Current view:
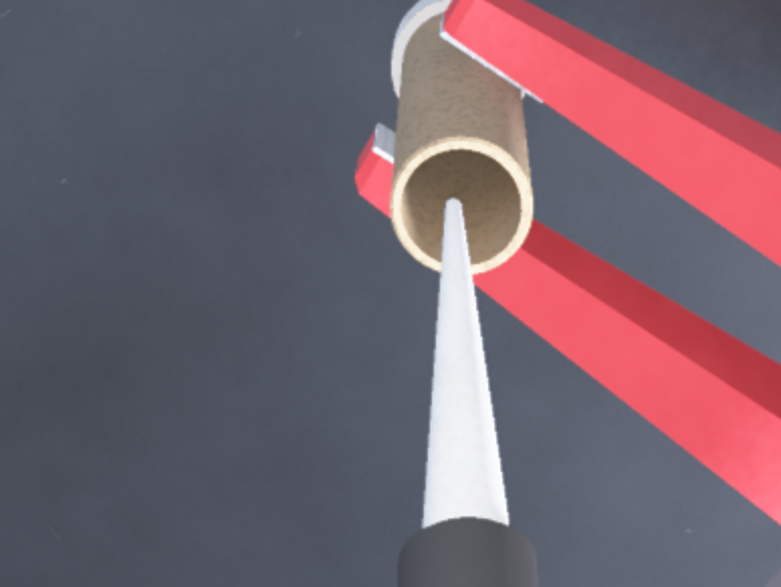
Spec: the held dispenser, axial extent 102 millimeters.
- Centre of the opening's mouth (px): [461, 208]
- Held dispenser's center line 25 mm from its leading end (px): [459, 359]
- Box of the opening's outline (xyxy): [401, 148, 521, 266]
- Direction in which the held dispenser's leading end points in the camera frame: [-0.05, -0.81, 0.59]
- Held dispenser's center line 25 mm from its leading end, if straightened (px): [453, 303]
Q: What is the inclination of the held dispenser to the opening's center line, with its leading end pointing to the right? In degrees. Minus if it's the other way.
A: -1
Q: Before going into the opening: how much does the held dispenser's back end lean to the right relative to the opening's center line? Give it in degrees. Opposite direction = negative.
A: 1
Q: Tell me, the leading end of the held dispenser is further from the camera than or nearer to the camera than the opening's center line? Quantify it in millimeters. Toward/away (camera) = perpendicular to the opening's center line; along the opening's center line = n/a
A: 5 mm nearer
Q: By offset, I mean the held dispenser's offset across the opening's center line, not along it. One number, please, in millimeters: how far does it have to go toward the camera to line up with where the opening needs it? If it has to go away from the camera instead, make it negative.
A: -5 mm
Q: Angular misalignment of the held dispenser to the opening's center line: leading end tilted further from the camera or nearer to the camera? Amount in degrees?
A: 15° nearer
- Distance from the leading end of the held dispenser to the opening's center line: 5 mm
